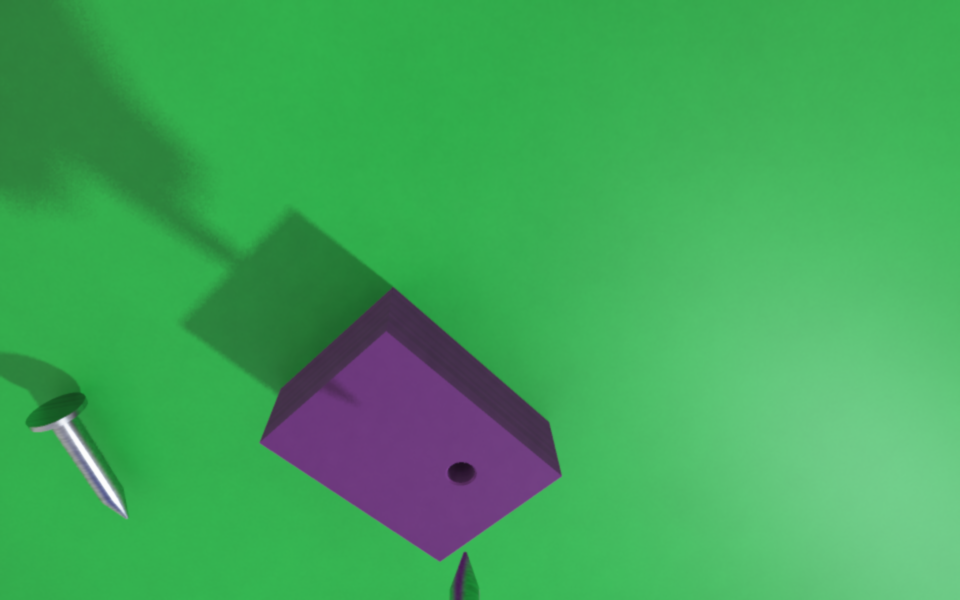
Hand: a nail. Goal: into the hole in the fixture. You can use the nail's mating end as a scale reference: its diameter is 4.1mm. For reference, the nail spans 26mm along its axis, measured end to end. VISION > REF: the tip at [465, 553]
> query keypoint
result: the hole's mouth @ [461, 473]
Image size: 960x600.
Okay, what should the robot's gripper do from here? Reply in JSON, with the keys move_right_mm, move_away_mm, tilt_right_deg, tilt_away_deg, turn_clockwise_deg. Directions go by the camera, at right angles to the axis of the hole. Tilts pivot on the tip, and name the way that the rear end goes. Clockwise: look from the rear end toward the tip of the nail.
{"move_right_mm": -0.2, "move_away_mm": 0.1, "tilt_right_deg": 3, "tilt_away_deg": 0, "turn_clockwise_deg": 0}
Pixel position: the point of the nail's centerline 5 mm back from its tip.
[464, 583]
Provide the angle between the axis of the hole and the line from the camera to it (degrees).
44
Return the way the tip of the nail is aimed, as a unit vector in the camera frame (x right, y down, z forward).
[-0.02, -0.47, 0.88]
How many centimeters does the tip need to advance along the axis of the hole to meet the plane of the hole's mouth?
1.6 cm
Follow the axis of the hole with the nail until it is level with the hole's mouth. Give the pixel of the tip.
[462, 473]
